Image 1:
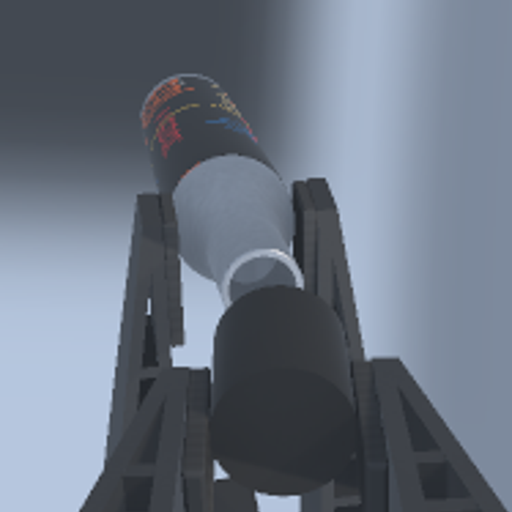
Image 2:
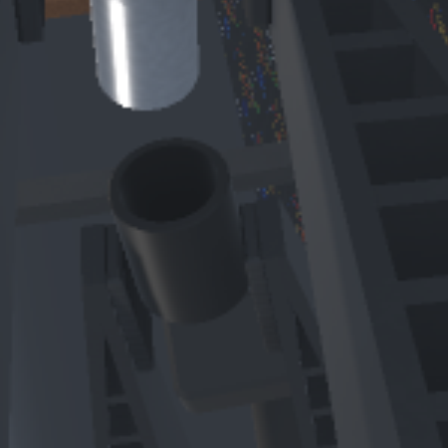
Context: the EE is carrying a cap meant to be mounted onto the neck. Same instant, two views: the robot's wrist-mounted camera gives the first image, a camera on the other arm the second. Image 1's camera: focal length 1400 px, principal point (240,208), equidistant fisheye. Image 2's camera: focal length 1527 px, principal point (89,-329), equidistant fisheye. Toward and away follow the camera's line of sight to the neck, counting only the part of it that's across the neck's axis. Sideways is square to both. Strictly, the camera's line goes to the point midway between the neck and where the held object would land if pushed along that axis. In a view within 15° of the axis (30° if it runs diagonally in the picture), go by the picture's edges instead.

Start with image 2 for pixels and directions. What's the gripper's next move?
Tilt the cap's back end 8° to the left and 5° further from the camera, pivoting on its leading end. Move the cap 1.6 mm to the left and 1.8 mm nearer to the camera. Then slide it straight on.

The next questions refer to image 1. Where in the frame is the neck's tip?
(262,289)

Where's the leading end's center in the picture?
(279,344)

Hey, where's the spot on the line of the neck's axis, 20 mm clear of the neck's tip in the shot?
(285,339)

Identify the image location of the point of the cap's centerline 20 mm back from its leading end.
(283,426)

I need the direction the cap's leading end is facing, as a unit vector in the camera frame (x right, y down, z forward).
[0.00, -0.36, 0.93]

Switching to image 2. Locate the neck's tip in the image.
(148,71)

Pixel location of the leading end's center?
(167,182)

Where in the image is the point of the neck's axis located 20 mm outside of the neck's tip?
(154,169)

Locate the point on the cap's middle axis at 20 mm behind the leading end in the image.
(192,270)

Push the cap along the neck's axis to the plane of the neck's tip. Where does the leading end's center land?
(160,58)

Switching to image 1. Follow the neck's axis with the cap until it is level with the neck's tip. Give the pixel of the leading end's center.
(251,278)
